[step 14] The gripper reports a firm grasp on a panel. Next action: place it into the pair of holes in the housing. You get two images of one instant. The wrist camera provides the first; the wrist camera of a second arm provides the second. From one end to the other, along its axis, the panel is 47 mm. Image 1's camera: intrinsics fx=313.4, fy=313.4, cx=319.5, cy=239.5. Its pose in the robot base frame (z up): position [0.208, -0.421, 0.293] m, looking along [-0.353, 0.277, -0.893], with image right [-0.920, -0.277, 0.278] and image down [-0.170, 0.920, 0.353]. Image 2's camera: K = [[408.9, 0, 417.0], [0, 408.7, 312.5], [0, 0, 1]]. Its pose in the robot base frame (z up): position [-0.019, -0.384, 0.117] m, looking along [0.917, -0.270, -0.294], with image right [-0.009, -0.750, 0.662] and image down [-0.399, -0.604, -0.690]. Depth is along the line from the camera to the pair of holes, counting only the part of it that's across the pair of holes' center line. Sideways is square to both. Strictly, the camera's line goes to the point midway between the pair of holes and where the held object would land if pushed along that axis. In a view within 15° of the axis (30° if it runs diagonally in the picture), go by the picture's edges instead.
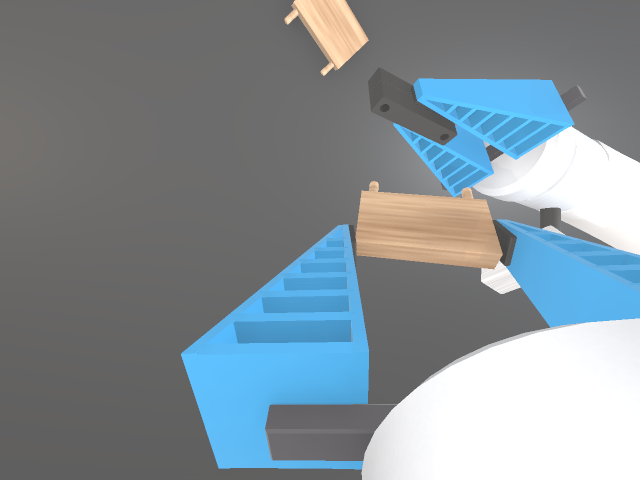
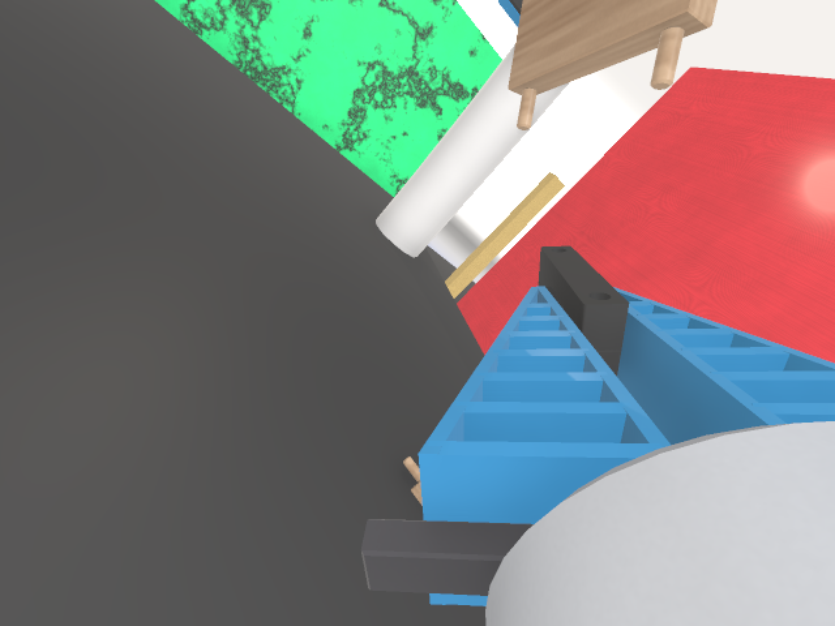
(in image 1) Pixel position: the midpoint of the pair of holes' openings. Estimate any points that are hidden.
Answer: (416, 123)
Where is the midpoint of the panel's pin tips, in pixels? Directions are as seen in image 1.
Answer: (419, 187)
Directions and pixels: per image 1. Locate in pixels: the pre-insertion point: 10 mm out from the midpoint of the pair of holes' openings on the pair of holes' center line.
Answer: (418, 136)
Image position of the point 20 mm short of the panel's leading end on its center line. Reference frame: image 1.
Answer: (421, 212)
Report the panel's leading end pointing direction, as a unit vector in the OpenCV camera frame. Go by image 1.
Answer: [0.17, -0.71, 0.68]
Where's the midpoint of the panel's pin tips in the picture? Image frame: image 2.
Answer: (580, 111)
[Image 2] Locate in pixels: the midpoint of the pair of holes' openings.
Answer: (576, 269)
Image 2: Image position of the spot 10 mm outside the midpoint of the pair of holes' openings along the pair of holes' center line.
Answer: (579, 238)
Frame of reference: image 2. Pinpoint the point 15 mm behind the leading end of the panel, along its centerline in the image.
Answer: (591, 54)
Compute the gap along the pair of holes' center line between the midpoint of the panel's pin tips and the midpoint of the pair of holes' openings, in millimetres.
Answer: 45
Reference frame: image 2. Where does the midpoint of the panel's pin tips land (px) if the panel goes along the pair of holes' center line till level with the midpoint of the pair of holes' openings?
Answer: (565, 265)
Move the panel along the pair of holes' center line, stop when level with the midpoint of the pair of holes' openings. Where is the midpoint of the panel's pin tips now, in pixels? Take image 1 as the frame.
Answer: (408, 123)
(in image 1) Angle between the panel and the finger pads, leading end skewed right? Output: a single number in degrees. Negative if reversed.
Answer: 9
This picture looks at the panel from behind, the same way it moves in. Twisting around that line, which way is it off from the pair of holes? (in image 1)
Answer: Counterclockwise.
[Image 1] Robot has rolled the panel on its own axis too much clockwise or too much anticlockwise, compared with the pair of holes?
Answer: anticlockwise
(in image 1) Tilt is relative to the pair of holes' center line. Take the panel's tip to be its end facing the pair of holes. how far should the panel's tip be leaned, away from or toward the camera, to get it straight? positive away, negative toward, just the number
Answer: -20°
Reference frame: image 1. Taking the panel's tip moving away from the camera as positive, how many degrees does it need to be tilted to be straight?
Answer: -20°
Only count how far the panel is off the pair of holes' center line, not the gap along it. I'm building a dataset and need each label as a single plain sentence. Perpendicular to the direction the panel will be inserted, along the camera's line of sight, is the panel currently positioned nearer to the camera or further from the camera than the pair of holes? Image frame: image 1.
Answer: It is positioned nearer to the camera.
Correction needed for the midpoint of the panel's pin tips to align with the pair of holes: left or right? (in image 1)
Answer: right
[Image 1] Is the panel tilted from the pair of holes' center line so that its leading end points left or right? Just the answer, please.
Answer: right
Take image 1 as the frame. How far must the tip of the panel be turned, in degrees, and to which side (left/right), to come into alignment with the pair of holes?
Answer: 3 degrees, left
